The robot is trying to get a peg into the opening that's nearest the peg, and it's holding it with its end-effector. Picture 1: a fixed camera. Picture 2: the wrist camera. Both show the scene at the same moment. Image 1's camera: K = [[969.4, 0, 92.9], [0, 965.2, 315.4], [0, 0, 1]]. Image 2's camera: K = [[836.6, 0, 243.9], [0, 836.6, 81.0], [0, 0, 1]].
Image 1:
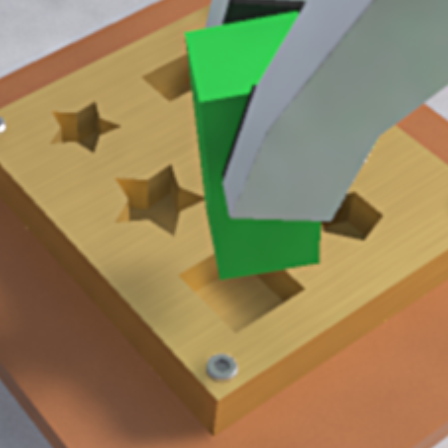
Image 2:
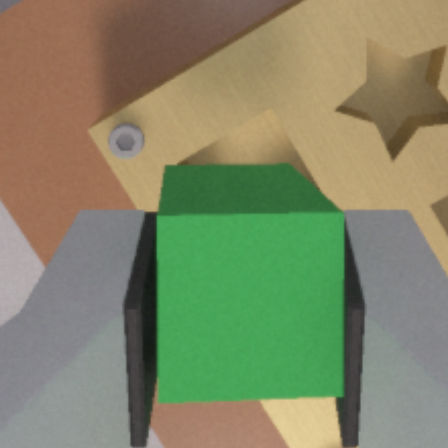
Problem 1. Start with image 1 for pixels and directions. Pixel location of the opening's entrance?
(241, 282)

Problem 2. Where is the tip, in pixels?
(261, 236)

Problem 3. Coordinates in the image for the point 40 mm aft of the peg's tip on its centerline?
(252, 85)

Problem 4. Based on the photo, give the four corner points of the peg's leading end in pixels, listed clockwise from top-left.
(205, 210), (300, 194), (320, 263), (219, 280)

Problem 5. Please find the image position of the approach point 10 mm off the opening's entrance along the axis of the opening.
(245, 255)

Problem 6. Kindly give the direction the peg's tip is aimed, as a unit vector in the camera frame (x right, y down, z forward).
[0.17, 0.62, 0.76]

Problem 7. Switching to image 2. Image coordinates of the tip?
(227, 226)

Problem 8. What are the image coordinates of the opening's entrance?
(251, 182)

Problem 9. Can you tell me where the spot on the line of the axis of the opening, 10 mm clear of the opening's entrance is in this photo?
(252, 196)

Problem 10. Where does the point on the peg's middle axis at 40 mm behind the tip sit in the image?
(246, 291)

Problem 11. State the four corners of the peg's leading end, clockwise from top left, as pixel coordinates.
(164, 165), (289, 163), (289, 286), (165, 289)

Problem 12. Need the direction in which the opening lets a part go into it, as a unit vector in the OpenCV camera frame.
[0.00, -0.15, 0.99]

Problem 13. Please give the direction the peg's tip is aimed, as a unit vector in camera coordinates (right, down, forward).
[-0.08, -0.02, 1.00]

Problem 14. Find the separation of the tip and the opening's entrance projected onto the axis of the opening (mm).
21.3 mm

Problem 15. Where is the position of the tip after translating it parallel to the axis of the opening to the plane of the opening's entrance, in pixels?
(229, 191)

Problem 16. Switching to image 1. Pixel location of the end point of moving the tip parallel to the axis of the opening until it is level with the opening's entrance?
(251, 295)

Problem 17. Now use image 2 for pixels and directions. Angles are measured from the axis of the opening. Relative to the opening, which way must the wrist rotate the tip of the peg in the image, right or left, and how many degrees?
Right, 4 degrees

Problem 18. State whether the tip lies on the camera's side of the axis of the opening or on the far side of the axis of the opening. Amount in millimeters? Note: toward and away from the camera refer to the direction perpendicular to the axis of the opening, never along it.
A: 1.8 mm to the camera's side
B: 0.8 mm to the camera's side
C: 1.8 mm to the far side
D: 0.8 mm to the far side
C

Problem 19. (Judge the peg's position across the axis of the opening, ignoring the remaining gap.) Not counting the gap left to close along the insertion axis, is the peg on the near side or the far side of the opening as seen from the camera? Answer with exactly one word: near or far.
far

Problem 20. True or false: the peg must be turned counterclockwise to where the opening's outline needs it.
True

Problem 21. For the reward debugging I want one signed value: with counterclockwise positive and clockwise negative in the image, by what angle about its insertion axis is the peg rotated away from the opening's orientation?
-31°

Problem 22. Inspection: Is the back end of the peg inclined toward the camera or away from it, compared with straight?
The back end is inclined 7° toward the camera.

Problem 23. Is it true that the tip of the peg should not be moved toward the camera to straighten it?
No

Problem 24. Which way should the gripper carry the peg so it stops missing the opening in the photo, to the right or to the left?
It should carry it to the right.
